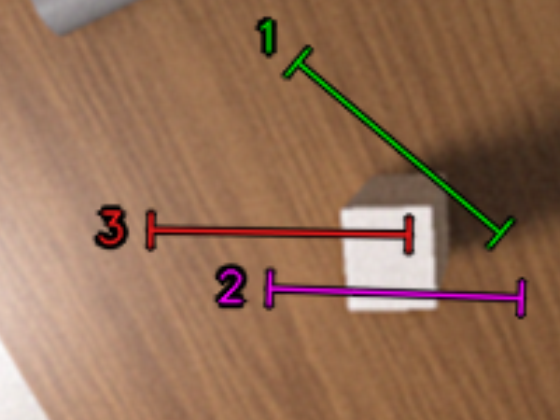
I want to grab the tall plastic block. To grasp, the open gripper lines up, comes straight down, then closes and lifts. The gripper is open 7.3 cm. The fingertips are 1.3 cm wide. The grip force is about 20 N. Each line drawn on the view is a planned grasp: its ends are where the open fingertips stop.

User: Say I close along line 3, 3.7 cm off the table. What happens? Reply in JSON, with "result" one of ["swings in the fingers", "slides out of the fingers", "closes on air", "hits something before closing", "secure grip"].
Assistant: {"result": "hits something before closing"}
